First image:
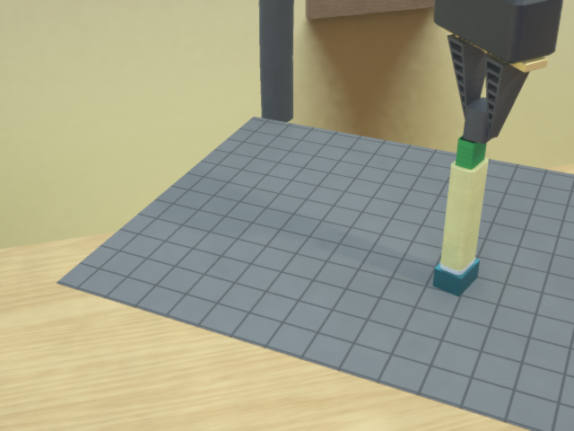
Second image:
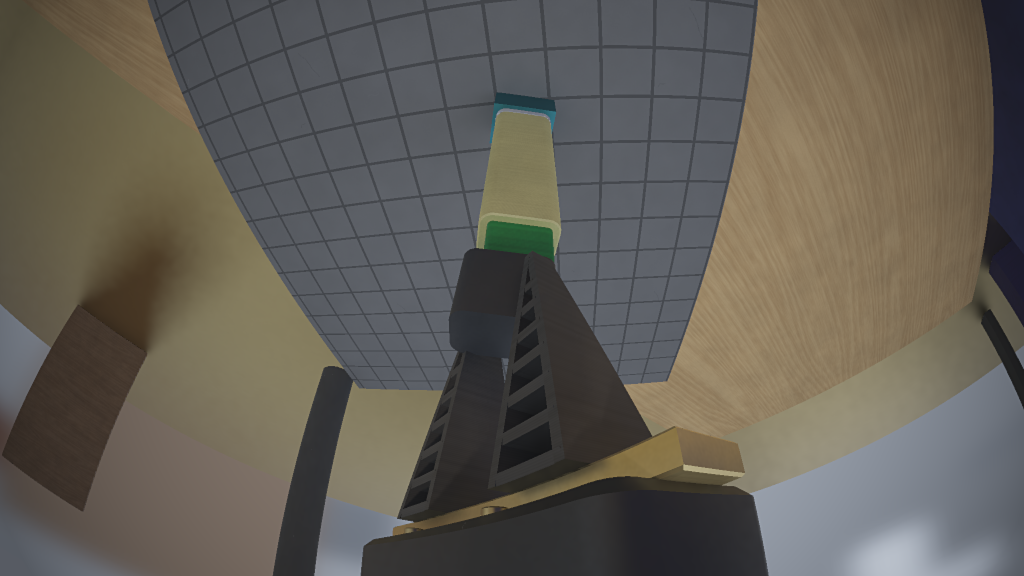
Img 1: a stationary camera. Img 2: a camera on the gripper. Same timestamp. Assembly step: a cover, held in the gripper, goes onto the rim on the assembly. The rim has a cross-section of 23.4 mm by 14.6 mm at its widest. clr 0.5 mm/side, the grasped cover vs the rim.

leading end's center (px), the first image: [480, 135]
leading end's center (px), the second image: [508, 274]
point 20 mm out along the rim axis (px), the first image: [476, 112]
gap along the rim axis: 1 mm

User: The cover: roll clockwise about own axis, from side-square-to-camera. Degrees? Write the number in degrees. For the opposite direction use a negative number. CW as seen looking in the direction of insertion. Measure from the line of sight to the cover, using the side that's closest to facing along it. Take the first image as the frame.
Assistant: 20.9
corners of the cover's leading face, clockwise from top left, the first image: [460, 138], [476, 126], [499, 132], [484, 144]
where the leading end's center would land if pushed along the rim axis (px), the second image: [508, 272]
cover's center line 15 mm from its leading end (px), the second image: [503, 311]
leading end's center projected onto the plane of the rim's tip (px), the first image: [480, 136]
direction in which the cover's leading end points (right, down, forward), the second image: [0.08, -0.72, 0.69]

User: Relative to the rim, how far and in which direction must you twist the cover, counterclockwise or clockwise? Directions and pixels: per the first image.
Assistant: Twist it 2.0° clockwise.

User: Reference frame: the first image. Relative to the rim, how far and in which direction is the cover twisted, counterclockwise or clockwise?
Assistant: It's twisted 2.0° counterclockwise.
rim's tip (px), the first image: [473, 136]

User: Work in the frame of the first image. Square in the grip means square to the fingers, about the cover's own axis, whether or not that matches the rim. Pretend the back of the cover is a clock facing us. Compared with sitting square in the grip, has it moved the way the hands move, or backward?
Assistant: It has moved backward, 29.4°.
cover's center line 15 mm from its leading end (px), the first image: [483, 116]

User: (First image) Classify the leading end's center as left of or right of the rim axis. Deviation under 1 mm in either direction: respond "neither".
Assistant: right

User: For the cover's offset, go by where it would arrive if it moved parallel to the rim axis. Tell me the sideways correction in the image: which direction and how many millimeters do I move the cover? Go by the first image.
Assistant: Left, 5 mm

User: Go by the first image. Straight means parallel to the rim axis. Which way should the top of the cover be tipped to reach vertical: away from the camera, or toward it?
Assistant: toward

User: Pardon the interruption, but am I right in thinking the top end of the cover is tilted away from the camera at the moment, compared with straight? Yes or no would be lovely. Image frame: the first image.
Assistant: Yes
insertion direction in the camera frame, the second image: [0.03, -0.73, 0.68]
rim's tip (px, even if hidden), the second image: [516, 283]
